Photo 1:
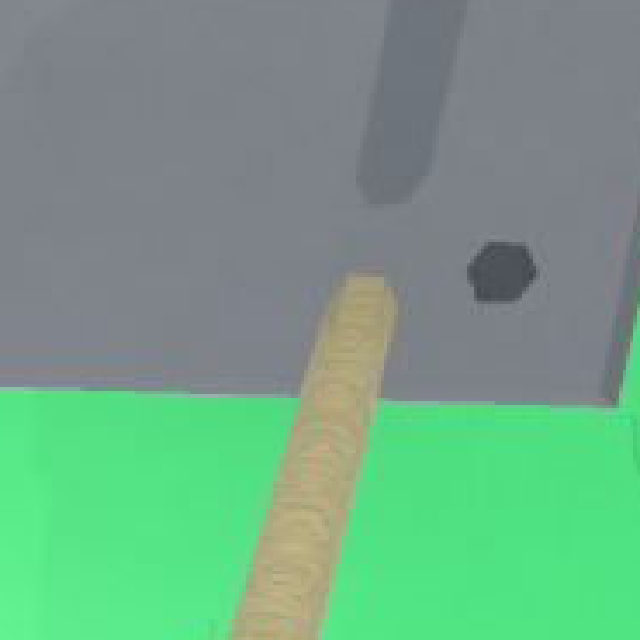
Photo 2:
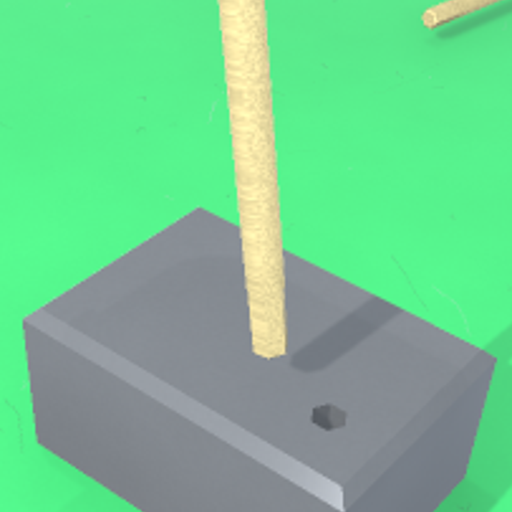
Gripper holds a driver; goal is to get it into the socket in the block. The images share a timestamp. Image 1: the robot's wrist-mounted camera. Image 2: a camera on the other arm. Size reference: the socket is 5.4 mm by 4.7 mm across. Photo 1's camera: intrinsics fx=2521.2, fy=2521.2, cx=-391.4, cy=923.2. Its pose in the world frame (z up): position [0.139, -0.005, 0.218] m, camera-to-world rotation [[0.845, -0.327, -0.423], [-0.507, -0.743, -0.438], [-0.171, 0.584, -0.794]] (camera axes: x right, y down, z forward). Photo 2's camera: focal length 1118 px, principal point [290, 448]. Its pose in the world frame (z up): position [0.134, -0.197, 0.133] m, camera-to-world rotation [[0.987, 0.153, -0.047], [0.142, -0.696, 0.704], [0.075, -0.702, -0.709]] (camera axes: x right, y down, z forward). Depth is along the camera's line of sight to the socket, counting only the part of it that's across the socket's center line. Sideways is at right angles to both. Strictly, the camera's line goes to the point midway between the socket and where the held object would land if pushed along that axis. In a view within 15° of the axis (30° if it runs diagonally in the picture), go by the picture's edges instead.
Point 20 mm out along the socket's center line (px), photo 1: [533, 383]
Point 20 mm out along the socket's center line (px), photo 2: [345, 300]
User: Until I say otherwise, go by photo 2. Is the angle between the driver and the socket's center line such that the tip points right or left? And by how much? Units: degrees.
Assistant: Right, 8 degrees
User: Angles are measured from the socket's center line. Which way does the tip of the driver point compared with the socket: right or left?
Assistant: Right
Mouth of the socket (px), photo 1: [501, 273]
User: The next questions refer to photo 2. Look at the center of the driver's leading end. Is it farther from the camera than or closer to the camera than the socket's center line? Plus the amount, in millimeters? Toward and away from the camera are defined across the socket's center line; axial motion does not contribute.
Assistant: Farther, 5 mm
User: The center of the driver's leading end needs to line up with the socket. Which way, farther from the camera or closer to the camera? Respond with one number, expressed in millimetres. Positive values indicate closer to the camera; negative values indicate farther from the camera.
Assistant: 5
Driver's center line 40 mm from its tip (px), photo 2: [246, 57]
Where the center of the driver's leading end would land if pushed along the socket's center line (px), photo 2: [268, 383]
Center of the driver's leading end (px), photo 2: [271, 349]
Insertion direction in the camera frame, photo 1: [0.17, -0.58, 0.79]
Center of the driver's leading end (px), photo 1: [363, 302]
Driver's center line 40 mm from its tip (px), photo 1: [297, 549]
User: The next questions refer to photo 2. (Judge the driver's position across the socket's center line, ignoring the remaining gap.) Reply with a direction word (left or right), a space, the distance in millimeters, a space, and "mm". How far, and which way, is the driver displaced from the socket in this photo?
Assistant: left 9 mm
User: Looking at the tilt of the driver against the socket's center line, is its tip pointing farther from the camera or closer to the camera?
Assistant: Closer
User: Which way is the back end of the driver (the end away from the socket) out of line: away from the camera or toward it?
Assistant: Away from the camera
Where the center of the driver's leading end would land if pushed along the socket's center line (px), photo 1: [358, 270]
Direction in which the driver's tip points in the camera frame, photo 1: [0.33, -0.57, 0.75]
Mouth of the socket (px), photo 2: [329, 417]
